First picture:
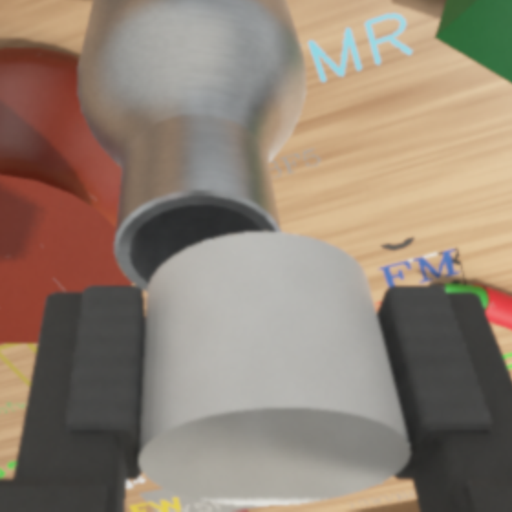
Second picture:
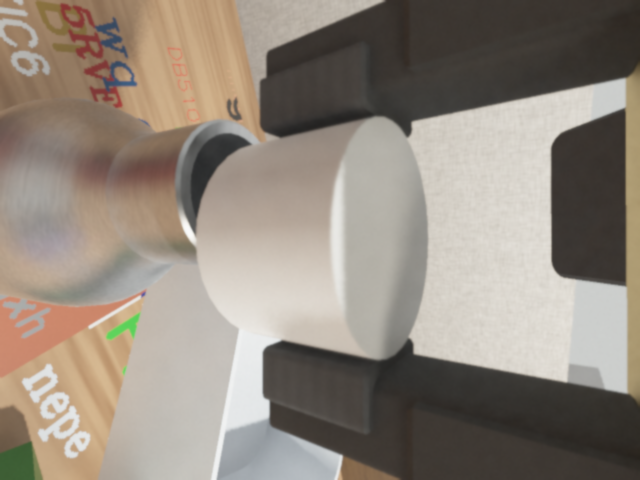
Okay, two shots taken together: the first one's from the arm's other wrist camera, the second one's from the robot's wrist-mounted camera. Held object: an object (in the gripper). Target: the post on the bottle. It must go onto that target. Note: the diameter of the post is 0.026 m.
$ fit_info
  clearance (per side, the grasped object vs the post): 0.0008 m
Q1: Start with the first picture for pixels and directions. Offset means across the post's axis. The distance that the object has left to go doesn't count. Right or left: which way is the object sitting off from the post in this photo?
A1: right
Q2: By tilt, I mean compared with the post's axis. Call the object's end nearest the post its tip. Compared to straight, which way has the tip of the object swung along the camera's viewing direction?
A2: Toward the camera
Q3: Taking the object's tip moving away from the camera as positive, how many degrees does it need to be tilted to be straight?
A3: 6°
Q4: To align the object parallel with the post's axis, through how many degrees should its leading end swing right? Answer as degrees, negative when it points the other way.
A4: -1
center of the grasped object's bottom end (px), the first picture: (256, 296)
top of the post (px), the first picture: (198, 253)
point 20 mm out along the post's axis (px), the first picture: (204, 380)
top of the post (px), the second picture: (238, 194)
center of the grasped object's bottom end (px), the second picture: (274, 239)
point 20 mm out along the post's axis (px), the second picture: (339, 187)
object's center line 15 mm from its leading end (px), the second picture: (352, 238)
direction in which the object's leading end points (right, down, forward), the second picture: [-0.83, 0.01, 0.56]
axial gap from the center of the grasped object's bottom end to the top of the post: 7.8 mm
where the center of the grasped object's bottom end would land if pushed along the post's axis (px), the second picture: (239, 238)
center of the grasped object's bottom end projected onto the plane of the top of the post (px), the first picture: (250, 252)
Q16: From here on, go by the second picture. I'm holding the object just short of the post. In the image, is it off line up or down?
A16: down
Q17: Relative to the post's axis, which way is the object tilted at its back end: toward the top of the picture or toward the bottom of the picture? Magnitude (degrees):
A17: up, 1°
